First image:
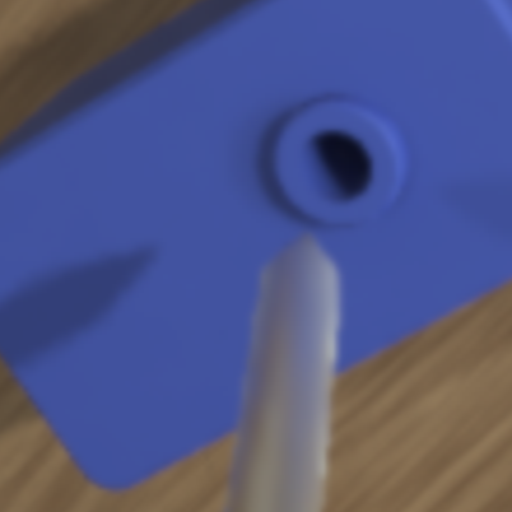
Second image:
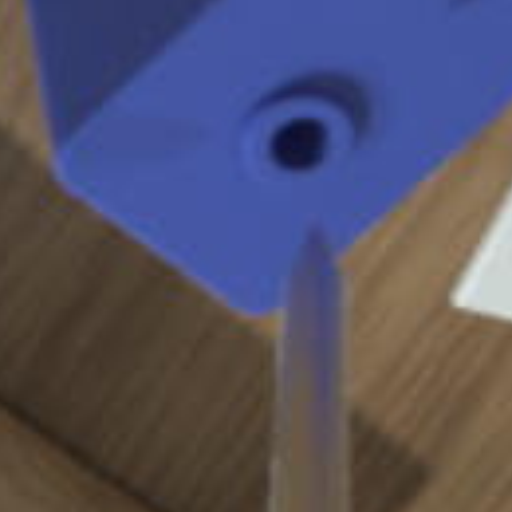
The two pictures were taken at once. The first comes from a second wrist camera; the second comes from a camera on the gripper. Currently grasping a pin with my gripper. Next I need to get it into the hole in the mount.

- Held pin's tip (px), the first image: [305, 237]
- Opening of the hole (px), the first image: [336, 166]
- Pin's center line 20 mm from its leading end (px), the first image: [291, 356]
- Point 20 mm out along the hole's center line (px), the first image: [264, 261]
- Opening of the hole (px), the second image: [300, 145]
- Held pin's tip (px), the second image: [317, 228]
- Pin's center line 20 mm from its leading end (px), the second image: [312, 381]
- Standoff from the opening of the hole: 14 mm
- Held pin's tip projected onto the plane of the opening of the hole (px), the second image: [286, 143]
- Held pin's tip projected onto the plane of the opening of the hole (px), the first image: [351, 173]
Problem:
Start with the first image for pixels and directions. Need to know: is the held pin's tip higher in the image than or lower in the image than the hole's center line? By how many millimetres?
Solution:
1 mm lower
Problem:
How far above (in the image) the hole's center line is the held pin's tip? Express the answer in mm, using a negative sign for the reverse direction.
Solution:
-1
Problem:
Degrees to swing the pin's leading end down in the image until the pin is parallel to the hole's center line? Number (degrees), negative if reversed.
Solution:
1
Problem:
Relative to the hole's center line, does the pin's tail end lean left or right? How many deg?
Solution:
13° right
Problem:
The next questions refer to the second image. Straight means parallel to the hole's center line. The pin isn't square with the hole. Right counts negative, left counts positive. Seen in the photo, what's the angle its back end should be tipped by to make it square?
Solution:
-13°
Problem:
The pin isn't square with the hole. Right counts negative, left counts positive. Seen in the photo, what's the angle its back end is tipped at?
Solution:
13°
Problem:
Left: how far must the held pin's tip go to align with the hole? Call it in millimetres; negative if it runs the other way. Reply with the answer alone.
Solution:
-1
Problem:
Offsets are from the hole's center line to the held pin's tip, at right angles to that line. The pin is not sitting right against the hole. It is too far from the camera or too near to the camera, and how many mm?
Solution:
Too near to the camera, by 1 mm.
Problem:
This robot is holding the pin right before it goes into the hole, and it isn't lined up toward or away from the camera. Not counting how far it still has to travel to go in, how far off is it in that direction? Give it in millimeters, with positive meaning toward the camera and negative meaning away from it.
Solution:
+1 mm
